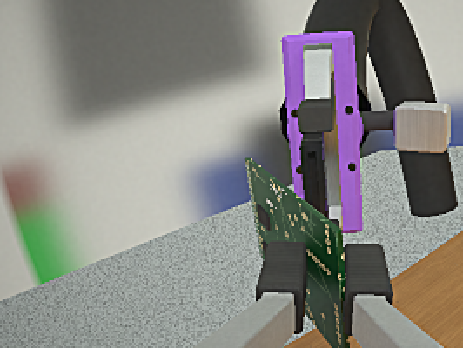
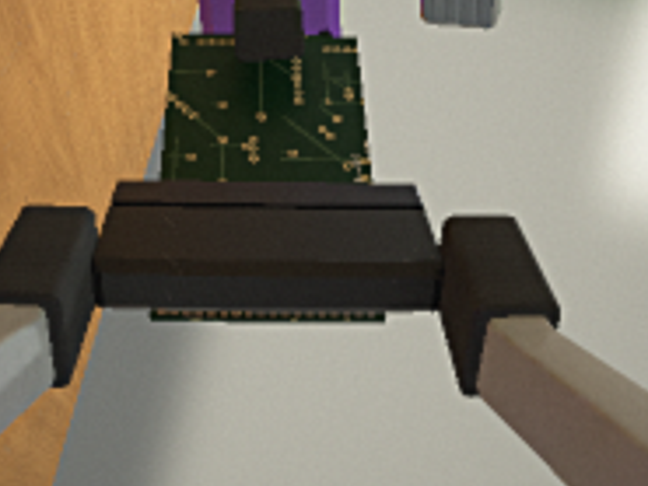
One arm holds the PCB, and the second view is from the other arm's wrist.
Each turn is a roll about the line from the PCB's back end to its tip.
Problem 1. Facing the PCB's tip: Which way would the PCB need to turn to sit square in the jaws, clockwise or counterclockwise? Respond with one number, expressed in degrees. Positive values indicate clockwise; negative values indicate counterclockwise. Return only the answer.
-7
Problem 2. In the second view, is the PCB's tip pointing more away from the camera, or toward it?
Toward
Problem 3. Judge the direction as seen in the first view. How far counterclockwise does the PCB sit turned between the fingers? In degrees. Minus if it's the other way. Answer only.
7
